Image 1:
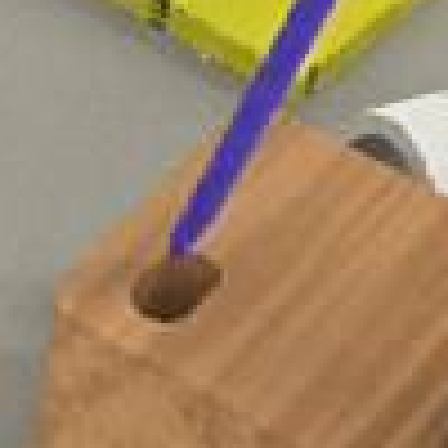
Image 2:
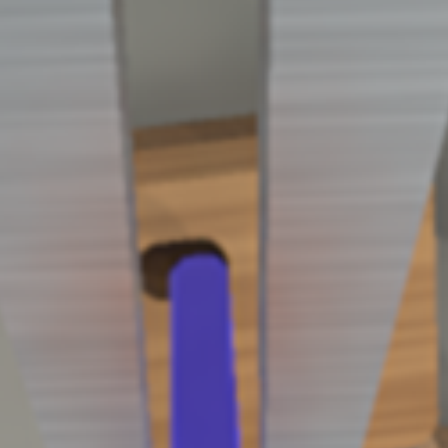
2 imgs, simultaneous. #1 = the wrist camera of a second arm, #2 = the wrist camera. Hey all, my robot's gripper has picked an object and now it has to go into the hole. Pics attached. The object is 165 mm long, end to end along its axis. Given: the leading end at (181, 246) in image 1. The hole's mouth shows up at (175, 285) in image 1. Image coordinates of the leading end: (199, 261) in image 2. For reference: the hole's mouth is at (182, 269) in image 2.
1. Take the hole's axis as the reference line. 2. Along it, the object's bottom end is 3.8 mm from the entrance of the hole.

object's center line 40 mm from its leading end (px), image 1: (304, 22)
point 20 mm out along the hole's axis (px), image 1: (200, 165)
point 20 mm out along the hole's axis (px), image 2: (179, 299)
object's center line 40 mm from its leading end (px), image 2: (203, 396)
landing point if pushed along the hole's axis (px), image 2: (199, 256)
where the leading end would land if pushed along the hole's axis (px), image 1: (177, 268)

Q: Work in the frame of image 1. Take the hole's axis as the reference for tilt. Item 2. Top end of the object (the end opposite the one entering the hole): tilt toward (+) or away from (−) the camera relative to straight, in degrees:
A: 6°

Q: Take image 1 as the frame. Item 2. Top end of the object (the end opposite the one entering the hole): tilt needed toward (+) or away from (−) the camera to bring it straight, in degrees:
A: -6°

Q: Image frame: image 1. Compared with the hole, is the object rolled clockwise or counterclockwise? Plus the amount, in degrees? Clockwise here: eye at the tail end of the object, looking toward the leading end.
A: clockwise, 1 deg

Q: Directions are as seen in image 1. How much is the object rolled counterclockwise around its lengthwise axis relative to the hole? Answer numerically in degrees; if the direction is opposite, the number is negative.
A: -1

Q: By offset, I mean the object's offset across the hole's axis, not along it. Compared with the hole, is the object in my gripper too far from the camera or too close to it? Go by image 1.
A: It's too far from the camera.

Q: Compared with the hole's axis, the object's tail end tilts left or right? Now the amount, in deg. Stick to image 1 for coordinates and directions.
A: right, 13 deg

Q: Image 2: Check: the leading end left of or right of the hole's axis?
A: right

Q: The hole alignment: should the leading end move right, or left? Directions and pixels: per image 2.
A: left

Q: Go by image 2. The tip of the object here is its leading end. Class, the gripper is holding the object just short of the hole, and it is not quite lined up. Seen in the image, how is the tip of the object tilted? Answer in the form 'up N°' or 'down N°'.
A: up 14°

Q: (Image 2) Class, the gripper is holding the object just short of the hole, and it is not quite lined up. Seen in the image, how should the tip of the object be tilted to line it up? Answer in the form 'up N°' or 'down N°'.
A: down 14°
